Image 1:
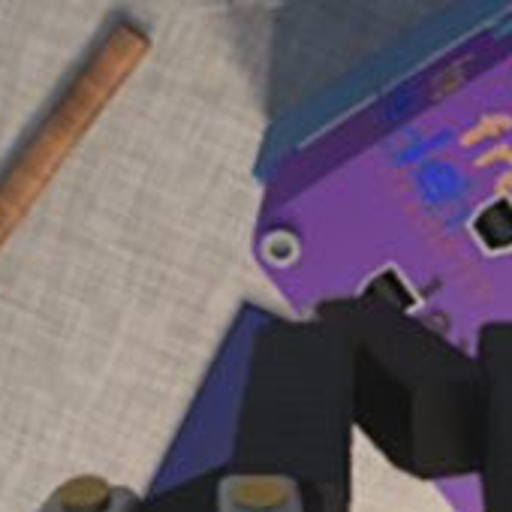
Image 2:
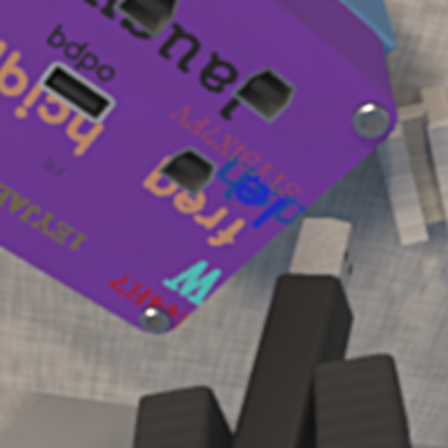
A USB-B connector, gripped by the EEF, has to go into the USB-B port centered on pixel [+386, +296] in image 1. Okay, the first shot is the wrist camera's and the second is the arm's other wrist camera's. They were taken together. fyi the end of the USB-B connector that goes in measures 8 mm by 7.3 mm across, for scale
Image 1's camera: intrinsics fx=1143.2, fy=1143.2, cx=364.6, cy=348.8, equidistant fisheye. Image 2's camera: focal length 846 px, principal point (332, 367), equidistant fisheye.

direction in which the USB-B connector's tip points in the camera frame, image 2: [0.20, -0.86, 0.47]
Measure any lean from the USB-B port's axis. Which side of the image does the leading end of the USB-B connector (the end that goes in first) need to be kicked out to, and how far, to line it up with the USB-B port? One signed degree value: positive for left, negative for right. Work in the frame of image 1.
-16°
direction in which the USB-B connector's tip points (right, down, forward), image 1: [-0.28, -0.24, 0.93]
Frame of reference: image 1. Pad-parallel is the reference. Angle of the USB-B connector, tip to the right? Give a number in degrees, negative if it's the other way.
-17
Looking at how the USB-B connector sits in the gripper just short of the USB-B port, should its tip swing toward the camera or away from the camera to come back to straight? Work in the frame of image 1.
Its tip should swing 13° toward the camera.
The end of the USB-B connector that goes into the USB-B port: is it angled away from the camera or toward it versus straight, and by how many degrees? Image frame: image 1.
Away from the camera, 13°
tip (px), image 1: (328, 321)
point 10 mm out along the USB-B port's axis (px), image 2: (265, 119)
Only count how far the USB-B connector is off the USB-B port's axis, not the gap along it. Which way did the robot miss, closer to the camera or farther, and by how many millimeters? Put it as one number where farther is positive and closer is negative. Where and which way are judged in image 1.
-11 mm
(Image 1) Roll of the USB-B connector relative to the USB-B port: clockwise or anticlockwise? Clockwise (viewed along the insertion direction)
clockwise
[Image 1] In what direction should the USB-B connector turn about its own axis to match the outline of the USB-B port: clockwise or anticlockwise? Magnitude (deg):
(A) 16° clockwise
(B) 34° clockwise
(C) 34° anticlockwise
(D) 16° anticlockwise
C
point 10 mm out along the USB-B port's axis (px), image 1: (387, 322)
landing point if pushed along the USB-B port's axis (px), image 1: (335, 236)
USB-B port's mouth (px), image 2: (266, 93)
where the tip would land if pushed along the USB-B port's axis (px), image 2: (324, 132)
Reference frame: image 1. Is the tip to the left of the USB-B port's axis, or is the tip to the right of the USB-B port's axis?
left
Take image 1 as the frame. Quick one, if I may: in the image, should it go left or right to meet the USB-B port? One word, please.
right
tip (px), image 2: (332, 233)
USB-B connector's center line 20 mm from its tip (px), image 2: (305, 340)
